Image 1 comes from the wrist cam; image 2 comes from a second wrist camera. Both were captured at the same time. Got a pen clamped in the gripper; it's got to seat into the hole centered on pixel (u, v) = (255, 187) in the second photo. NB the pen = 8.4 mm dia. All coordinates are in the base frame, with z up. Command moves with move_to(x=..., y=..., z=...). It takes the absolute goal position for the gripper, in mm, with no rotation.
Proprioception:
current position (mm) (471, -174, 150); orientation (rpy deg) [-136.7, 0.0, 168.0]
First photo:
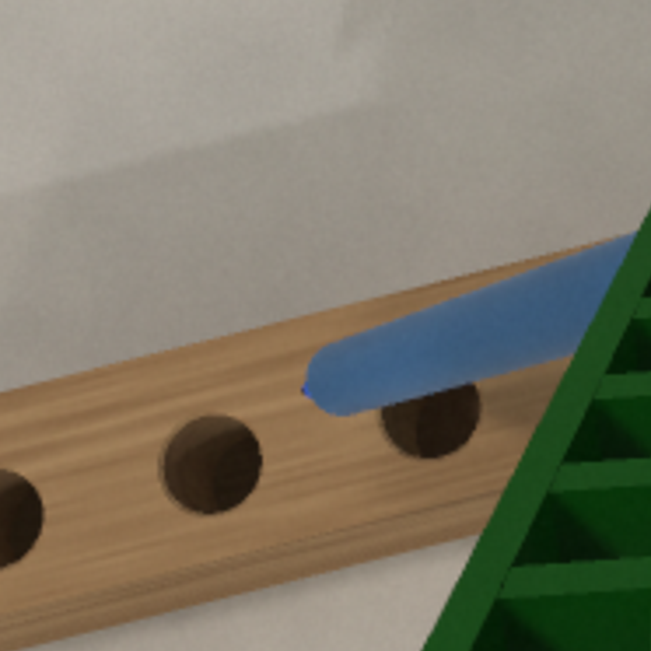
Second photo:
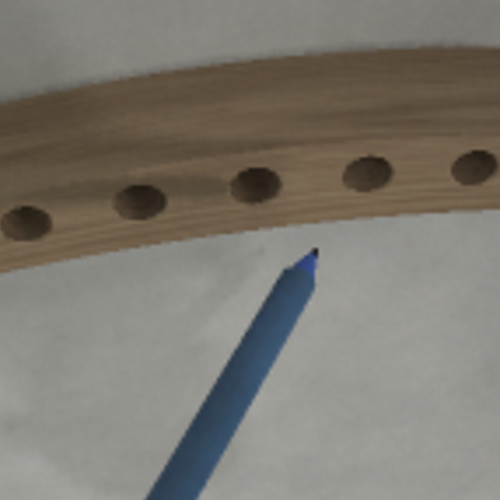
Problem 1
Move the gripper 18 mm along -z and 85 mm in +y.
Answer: move_to(x=471, y=-89, z=132)
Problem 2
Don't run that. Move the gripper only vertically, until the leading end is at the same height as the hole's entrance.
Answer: move_to(x=471, y=-174, z=128)
